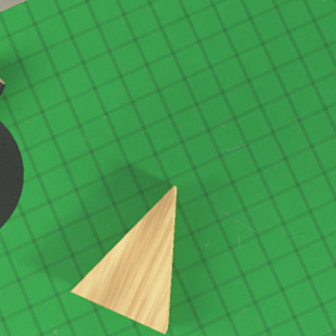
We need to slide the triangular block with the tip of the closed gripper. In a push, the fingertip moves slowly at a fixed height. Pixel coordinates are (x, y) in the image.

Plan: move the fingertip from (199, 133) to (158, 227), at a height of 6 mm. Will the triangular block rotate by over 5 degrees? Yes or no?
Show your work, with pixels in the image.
In the image, it goes mostly down.
The center of mass is at (139, 268).
The push's line passes through the center of mass.
Pushing down, through the center of mass, slides it with almost no turn.
Answer: No
